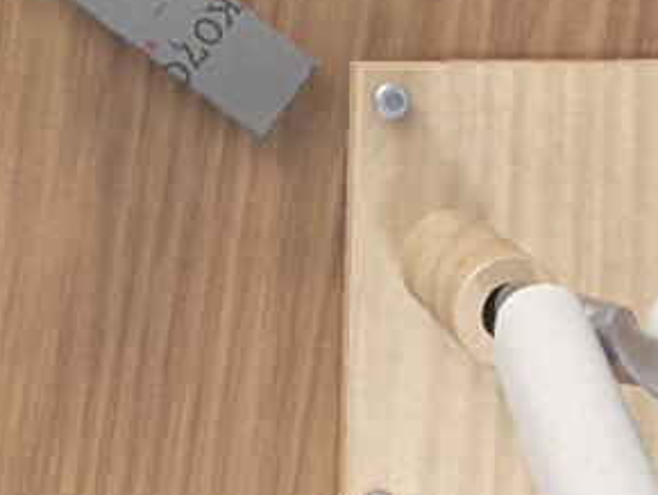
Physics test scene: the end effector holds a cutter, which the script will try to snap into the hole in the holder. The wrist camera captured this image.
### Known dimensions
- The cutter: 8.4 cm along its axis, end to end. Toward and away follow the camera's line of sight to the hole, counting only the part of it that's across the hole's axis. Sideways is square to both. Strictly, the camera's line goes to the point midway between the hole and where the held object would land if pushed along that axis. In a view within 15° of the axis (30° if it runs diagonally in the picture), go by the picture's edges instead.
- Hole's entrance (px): [510, 312]
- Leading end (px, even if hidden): [522, 309]
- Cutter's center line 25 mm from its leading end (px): [575, 328]
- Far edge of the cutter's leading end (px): [541, 325]
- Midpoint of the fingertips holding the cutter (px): [612, 331]
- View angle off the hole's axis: 32°
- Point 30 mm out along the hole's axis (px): [615, 403]
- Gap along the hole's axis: 1.2 mm
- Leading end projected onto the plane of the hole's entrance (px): [518, 306]

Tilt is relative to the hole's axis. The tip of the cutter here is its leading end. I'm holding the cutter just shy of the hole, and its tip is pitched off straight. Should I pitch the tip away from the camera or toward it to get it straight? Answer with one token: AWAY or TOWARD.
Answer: TOWARD

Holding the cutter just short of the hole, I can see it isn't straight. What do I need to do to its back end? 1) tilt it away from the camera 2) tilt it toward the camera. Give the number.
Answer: 1
